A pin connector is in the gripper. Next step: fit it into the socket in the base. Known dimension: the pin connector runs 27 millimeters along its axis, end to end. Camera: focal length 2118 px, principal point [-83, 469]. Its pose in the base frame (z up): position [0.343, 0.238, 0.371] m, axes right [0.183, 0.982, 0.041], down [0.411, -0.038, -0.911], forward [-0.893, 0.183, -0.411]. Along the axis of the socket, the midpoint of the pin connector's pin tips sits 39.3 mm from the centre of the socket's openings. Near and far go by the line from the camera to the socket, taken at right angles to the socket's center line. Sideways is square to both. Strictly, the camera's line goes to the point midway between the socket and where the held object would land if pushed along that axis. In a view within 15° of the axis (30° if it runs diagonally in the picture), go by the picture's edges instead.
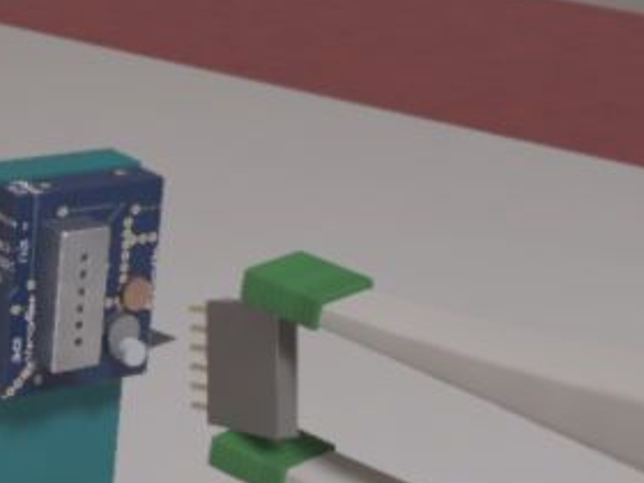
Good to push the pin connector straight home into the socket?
No. Swing the pin connector's tail end 11.6° toward the bottom of the picture and 8.0° away from the viewer, pivoting on its leading end. Turn it 2.2° anticlockwise, as seen from its tail end. Shift the pin connector 1.1 mm toward the bottom of the picture and 3.5 mm away from the viewer. Then guide it straight in.

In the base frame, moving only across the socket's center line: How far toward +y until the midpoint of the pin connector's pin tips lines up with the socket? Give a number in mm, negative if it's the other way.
2.3

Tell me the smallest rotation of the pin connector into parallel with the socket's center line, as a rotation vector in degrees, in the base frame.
[-5, 13, 1]

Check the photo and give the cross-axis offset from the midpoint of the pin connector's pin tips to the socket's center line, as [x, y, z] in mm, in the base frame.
[-0.8, 2.3, -2.8]

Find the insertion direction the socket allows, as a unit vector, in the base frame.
[-0.95, -0.32, 0.00]
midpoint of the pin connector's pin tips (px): [192, 357]
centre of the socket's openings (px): [82, 300]
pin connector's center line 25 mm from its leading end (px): [279, 372]
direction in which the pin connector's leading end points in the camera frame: [-0.47, -0.15, 0.87]
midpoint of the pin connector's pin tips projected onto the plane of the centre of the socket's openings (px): [72, 288]
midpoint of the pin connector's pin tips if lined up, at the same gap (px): [201, 369]
